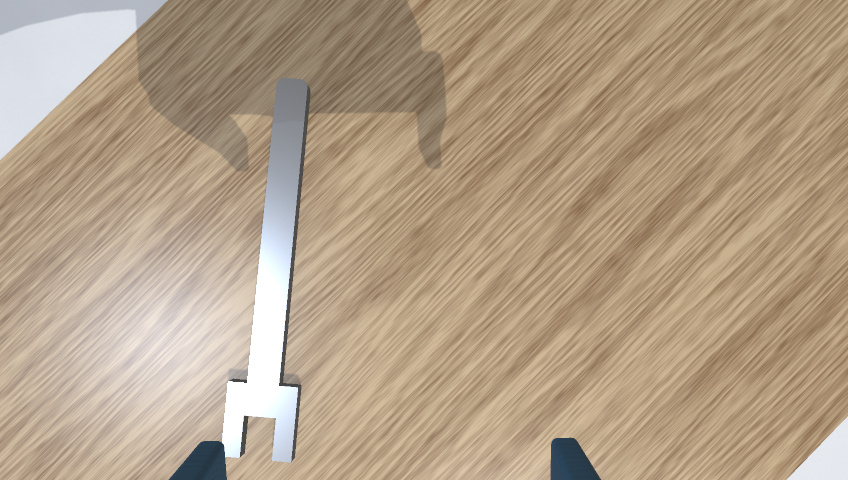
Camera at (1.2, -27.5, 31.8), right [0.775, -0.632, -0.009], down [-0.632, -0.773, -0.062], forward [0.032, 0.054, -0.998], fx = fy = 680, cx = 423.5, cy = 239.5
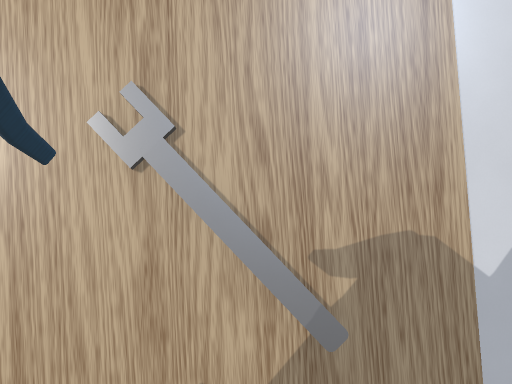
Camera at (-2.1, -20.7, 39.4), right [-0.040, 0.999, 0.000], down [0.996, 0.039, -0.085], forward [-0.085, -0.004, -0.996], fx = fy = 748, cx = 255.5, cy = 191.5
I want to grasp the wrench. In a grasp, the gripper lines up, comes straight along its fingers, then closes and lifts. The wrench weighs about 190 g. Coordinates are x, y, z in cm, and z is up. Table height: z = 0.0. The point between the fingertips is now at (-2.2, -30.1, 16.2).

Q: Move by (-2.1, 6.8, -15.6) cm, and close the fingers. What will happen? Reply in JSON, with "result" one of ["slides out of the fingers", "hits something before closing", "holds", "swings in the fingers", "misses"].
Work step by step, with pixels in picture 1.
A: Open fingertips: (201, 285) and (359, 283)
Their height above the table: 0.6 cm
Way in: clear.
The fingers overlap it by 0.4 cm from their tips.
Width at the pads: 1.5 cm
Once gripped, the pads press on it head-on.
Weight: about 190 g
Center of mass: (274, 283)
The pads can hold that.
Answer: {"result": "holds"}

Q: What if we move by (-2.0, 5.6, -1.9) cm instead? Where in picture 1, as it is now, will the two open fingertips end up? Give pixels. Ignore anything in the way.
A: (52, 326) and (336, 323)
